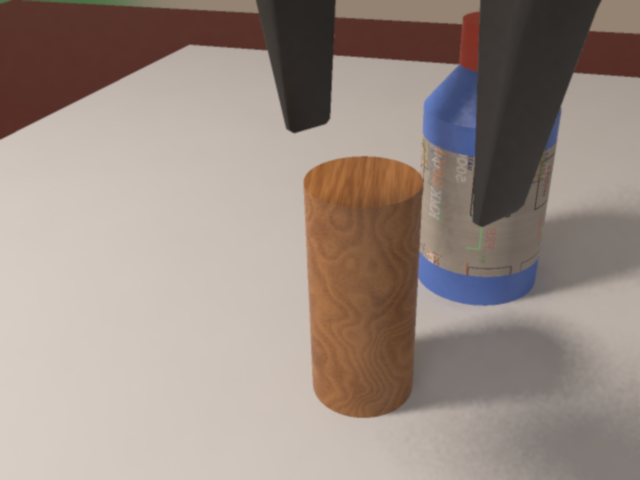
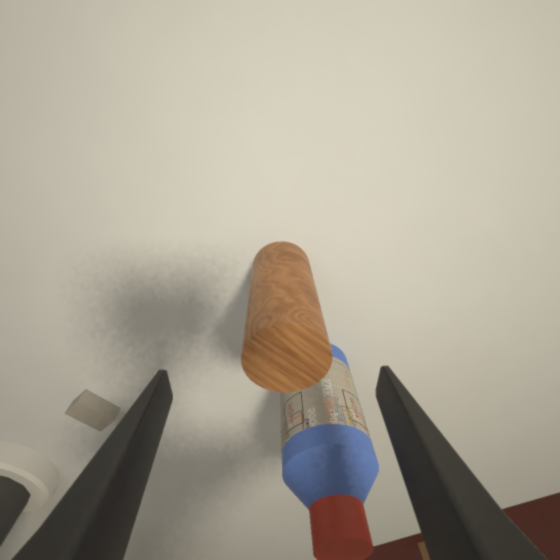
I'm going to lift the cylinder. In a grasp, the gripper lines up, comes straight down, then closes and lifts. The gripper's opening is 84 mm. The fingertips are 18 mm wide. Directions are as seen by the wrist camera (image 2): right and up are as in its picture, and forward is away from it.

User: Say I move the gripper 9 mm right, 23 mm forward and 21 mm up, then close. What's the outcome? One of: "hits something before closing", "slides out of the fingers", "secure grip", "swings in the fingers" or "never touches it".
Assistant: secure grip

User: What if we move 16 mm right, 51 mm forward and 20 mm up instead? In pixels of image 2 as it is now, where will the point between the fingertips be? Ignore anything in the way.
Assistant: [304, 316]

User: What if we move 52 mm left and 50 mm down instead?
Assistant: [146, 505]

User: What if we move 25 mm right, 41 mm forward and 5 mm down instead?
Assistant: [322, 364]

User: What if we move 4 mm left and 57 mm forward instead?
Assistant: [269, 348]

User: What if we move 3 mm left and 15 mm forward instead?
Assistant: [268, 369]

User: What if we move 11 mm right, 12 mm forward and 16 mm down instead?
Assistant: [300, 407]

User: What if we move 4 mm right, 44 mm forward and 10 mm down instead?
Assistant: [283, 371]

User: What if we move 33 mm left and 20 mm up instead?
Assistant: [193, 332]
